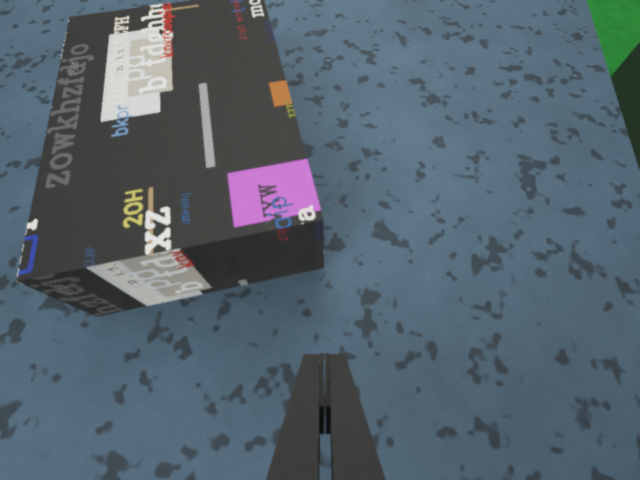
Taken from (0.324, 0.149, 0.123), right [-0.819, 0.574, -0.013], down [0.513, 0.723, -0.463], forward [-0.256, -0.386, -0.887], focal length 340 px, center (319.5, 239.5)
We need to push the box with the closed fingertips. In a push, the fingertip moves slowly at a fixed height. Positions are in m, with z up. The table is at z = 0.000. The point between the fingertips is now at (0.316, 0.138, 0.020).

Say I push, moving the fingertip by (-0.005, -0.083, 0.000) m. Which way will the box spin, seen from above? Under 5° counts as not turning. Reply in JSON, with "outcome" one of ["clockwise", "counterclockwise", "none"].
{"outcome": "none"}

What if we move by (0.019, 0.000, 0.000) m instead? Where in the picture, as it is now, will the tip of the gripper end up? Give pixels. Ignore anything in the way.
(268, 406)
